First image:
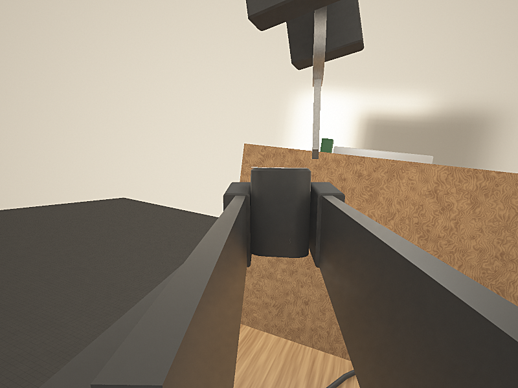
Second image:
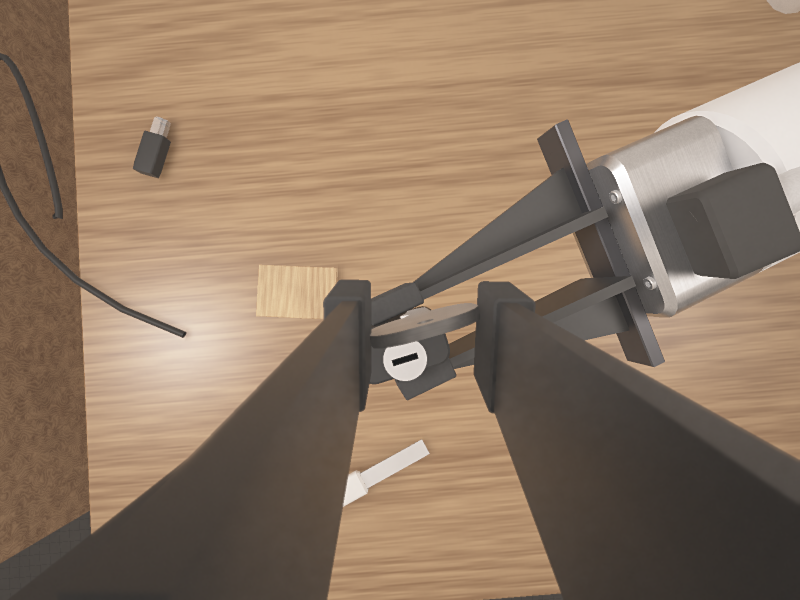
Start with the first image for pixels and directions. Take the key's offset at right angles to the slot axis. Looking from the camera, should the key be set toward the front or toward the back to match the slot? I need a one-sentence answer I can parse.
It should be set toward the back.

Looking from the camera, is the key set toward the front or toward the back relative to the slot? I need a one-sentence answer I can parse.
It is set toward the front.

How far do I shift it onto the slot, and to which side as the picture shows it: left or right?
14 mm to the left

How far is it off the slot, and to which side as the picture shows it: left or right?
14 mm to the right

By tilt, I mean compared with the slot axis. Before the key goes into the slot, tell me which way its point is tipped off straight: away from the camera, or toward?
Away
